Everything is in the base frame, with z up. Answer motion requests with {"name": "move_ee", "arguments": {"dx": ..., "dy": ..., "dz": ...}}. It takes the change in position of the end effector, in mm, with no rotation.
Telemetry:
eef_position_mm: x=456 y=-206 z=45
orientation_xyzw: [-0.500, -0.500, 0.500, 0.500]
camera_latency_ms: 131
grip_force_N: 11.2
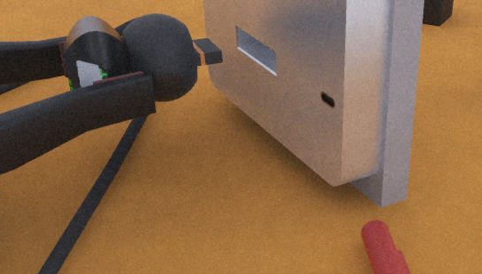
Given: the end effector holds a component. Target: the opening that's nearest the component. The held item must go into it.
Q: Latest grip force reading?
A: 11.2 N
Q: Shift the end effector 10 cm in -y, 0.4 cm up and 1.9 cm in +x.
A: {"name": "move_ee", "arguments": {"dx": 19, "dy": -100, "dz": 4}}
